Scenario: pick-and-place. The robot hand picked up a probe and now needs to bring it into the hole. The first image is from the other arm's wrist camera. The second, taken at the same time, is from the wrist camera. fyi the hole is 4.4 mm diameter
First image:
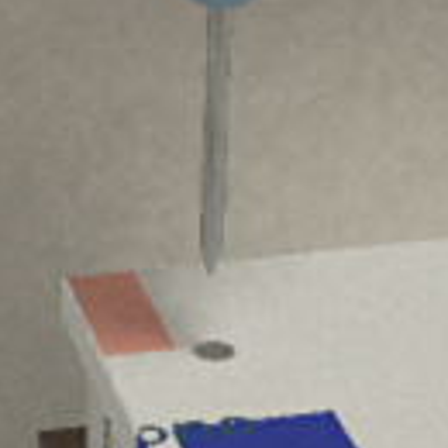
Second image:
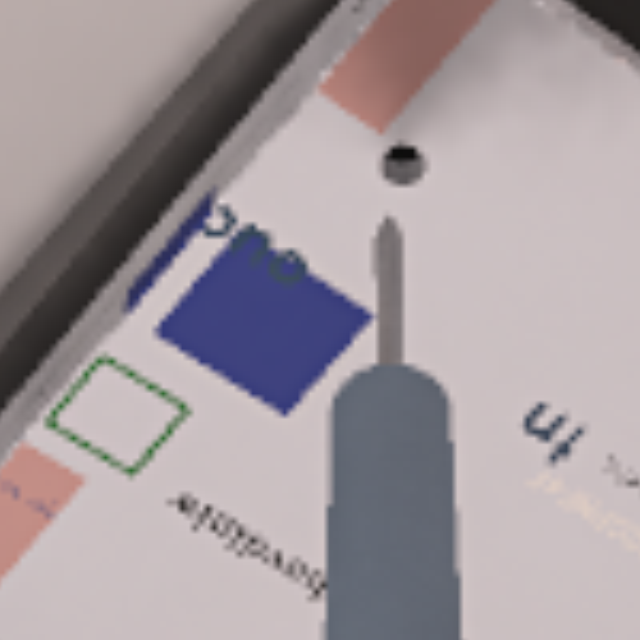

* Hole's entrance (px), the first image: [214, 351]
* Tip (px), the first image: [210, 276]
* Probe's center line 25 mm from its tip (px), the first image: [218, 42]
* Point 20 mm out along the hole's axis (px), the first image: [216, 171]
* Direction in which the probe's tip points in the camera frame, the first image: [0.01, 0.90, 0.44]
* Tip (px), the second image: [388, 216]
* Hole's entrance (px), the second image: [402, 165]
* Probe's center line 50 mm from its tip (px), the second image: [392, 560]
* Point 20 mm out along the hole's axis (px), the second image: [406, 270]
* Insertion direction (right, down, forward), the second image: [-0.03, -0.44, 0.90]
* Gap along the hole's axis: 0.009 m
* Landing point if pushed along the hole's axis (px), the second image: [387, 169]
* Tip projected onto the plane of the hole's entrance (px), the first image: [209, 357]
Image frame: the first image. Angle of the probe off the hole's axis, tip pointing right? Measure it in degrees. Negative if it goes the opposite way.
-1
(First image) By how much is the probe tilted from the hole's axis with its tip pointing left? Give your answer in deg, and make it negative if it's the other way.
1
